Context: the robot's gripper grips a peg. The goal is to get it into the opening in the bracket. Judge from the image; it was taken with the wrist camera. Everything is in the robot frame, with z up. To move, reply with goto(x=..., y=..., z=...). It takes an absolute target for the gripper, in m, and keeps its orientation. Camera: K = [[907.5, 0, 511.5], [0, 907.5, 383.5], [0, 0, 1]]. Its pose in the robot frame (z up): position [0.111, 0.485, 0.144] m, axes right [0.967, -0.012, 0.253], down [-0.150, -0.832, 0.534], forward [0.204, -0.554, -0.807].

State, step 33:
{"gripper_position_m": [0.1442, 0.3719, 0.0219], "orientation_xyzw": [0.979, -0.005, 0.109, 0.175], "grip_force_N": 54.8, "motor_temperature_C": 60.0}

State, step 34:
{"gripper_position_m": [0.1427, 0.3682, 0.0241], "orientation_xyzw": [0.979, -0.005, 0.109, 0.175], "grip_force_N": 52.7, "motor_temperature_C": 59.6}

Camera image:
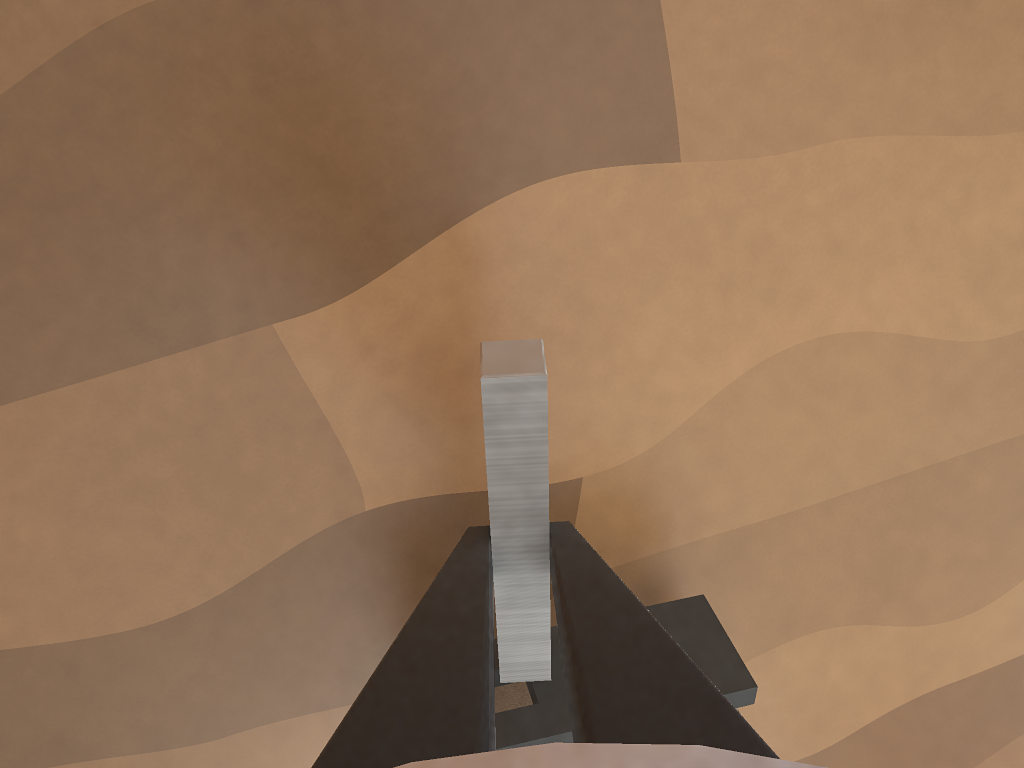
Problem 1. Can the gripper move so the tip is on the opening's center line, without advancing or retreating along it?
goto(x=0.1391, y=0.3682, z=0.0239)

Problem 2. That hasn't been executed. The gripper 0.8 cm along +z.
goto(x=0.1427, y=0.3682, z=0.0321)

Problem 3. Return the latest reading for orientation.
[0.979, -0.005, 0.109, 0.175]

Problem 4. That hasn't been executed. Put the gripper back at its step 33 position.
goto(x=0.1442, y=0.3719, z=0.0219)
